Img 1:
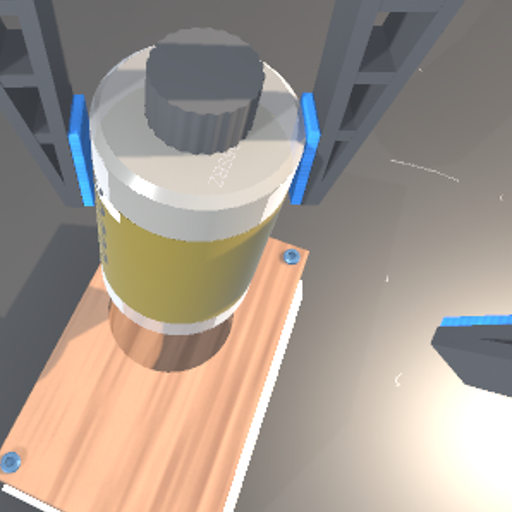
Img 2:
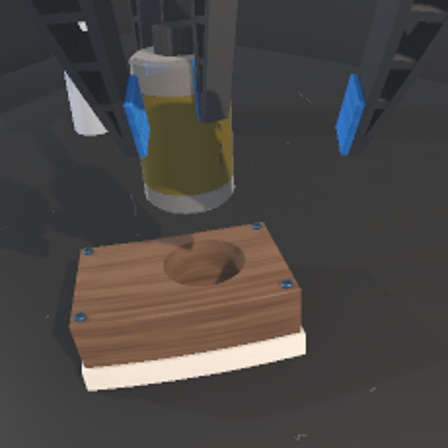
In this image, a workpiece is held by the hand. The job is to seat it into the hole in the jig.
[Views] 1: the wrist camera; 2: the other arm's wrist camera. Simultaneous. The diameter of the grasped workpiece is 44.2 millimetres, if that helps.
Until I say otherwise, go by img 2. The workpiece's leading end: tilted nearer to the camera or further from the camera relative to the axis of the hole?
further
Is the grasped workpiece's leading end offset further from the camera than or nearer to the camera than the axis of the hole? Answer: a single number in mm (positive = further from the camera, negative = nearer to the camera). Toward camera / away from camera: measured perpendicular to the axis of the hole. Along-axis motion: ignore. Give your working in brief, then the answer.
Img 2: leading end at (190, 192), hole at (204, 261)
Img 1: leading end at (176, 265), hole at (170, 309)
Let g be the gap along the axis, d the offset away from img 2's camera, and s the offset to the right in img 2
s ≈ -2.7 mm
In img 2 it looks 34.8 mm out along the axis: 0.83 g + 0.56 d = 34.8
In img 1 it looks 2.2 mm across the axis (right is positive): -0.87 d + 0.49 s = 2.2
Solving: g = 44.7 mm, d = -4.0 mm
Final answer: -4.0
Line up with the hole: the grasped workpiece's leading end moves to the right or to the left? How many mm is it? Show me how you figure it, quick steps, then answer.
Leading end at (190, 192), hole at (204, 261)
Gap along the axis ≈ 44.9 mm
Pushed straight in, it lands at (199, 265)
Its miss has a component of 4.9 px to the left
Scale that way ≈ 1.83 px/mm
Offset = 4.9 / 1.83 = 2.7 mm
Final answer: right, 2.7 mm
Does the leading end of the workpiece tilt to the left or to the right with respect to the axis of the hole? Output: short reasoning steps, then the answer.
Leading end at (190, 192)
50 mm back along its center line: (182, 96)
If it were straight, that would be at (178, 94)
The difference has a component of 3.4 px to the right
At about 2.18 px/mm, that's 3.4 / 2.18 = 1.6 mm
Its rear end leans asin(1.6 / 50) = 2° that way, so its leading end points to the left
Final answer: left
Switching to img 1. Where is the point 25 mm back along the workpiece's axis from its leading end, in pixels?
(182, 224)
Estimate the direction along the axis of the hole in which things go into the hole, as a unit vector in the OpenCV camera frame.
[0.00, 0.56, 0.83]
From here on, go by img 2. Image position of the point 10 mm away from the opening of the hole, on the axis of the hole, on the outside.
(202, 246)
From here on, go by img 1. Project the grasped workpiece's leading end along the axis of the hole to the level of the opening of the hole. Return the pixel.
(177, 320)
